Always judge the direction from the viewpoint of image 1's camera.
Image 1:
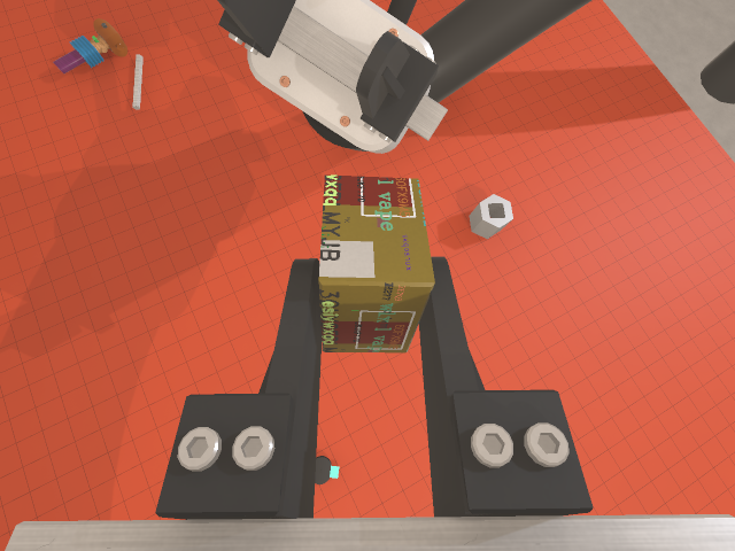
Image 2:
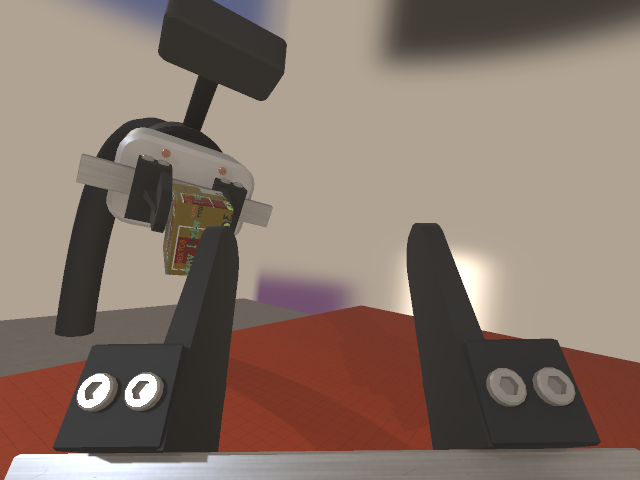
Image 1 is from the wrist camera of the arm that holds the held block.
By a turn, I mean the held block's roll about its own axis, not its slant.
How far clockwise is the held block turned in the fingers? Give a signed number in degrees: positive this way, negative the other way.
+5
